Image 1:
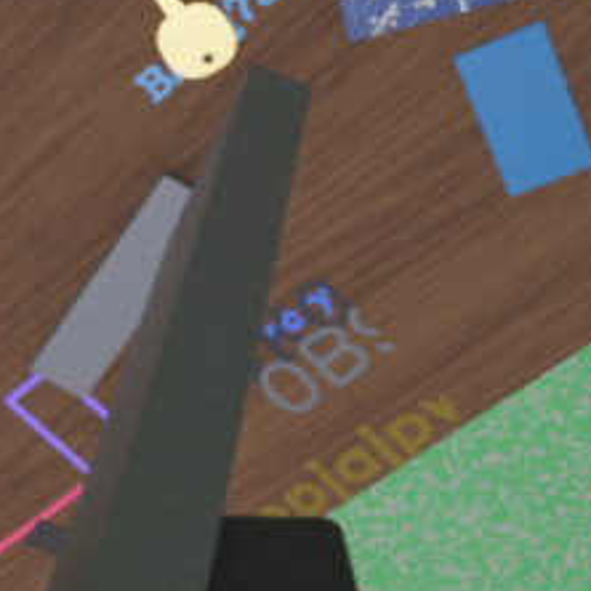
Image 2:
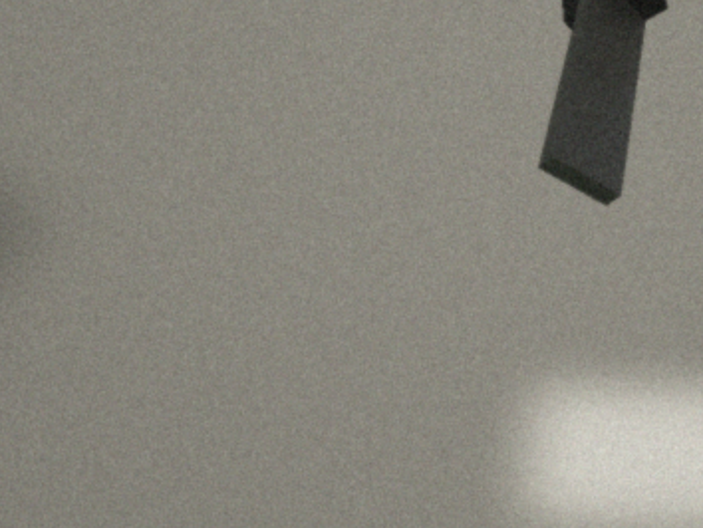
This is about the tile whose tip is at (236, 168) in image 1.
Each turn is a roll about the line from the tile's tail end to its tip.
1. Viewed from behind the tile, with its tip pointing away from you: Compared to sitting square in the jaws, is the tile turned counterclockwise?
no
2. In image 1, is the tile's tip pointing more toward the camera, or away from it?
away
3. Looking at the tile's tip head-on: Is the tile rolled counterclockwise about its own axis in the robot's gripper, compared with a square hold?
yes
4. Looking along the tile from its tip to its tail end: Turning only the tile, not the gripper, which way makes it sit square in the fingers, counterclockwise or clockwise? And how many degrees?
20° clockwise
